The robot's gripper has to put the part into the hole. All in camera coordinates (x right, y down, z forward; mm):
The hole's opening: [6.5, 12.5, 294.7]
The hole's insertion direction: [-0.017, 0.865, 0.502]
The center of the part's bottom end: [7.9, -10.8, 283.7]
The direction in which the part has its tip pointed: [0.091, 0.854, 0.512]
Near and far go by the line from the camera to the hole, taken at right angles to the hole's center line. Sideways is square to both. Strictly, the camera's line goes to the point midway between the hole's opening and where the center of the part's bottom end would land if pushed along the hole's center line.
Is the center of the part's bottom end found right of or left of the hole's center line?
right

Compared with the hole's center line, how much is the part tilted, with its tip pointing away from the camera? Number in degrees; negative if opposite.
+1.0

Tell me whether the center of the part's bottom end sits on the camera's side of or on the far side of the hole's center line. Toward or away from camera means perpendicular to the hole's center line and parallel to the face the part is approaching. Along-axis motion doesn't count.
far side

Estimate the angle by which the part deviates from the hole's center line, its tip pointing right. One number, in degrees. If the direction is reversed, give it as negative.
+6.1
